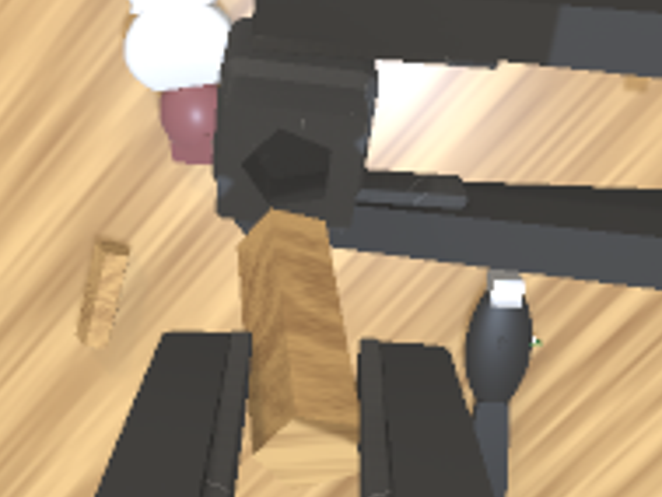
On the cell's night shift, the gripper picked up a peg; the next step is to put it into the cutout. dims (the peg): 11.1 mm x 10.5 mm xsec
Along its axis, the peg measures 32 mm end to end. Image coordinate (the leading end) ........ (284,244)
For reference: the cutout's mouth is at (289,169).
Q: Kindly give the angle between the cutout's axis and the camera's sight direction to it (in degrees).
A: 32°
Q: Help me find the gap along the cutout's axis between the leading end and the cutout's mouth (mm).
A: 9 mm
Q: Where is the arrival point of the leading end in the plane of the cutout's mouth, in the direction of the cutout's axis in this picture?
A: (288,205)
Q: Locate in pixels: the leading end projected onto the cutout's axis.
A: (285,207)
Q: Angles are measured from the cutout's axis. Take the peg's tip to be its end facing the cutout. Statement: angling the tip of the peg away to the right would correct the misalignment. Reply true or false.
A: true
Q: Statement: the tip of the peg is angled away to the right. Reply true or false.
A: false
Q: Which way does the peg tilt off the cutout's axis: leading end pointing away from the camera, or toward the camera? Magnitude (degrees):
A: toward, 3°
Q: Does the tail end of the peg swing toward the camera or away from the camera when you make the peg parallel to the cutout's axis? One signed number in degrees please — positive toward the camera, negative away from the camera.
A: 3
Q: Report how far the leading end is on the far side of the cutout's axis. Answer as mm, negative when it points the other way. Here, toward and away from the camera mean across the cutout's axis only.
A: 5
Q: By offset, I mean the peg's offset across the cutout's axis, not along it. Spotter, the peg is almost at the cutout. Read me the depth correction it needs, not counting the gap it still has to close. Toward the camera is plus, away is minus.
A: +5 mm
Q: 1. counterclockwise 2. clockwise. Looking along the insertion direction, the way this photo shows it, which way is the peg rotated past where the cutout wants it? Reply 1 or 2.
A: 1
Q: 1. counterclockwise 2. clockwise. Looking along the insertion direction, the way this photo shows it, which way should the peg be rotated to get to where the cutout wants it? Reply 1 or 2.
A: 2
